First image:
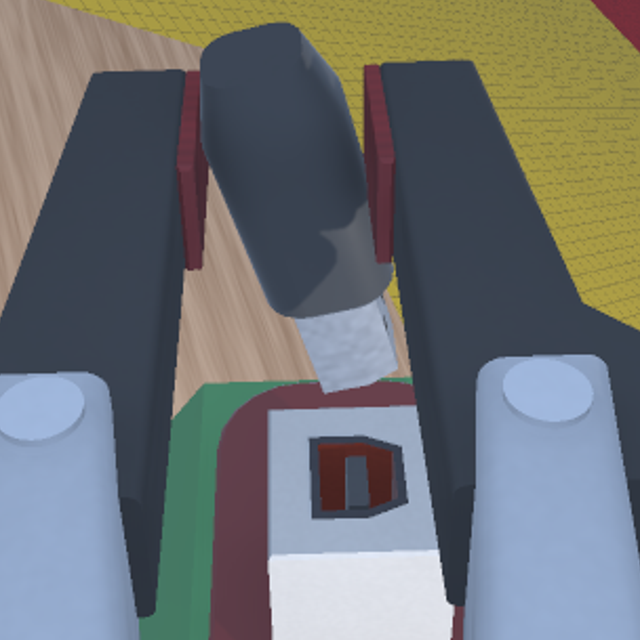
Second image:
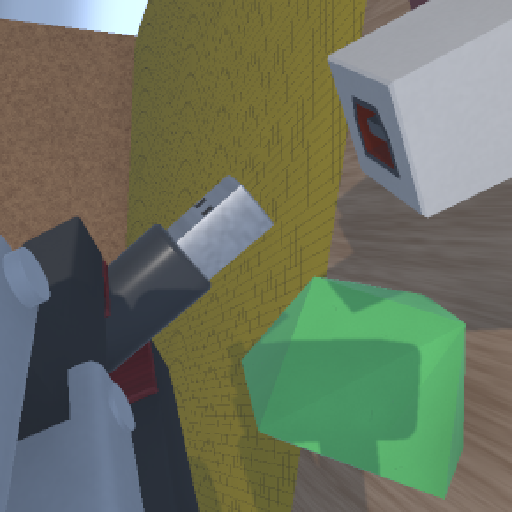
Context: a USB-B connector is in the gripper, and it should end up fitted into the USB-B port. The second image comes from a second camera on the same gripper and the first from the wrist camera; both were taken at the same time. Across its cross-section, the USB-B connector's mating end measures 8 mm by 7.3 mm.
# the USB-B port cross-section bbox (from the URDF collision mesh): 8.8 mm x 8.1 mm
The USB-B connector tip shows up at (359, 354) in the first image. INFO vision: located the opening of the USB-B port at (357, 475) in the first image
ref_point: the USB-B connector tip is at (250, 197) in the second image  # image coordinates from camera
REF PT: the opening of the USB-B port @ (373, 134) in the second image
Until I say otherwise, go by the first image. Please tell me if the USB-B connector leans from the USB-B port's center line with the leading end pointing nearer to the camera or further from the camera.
Further

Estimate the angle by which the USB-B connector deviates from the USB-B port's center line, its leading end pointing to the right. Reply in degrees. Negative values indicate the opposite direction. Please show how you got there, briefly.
Leading end at (359, 354)
30 mm back along its center line: (276, 127)
If it were straight, that would be at (362, 96)
The difference has a component of 84.1 px to the left
At about 12.29 px/mm, that's 84.1 / 12.29 = 6.8 mm
Its back end leans asin(6.8 / 30) = 13° that way, so its leading end points to the right
Answer: +13

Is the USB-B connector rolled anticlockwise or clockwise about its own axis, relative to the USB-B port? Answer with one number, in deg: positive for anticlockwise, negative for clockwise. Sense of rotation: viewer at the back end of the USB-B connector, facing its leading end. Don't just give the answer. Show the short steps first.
Across its leading end, its midline runs from (322, 361) to (395, 347)
Matched to the USB-B port, that would run from (322, 361) to (395, 347)
So it's rolled about 0°
Answer: 0
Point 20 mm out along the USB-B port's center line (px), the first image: (359, 341)
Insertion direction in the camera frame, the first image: [0.02, 0.81, 0.59]
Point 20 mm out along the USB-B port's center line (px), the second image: (237, 204)
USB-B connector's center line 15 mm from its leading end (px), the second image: (169, 267)
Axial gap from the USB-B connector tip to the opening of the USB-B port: 18.1 mm
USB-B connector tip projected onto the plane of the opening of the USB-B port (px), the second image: (372, 134)
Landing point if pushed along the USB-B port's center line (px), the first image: (357, 474)

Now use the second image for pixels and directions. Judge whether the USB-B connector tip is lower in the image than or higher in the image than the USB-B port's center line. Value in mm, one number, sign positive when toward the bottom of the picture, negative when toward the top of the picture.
0.0

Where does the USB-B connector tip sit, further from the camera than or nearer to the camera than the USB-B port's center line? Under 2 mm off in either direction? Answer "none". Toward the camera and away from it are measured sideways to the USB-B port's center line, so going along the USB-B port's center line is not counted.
none

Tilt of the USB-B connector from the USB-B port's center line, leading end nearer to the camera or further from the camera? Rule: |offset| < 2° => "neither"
neither
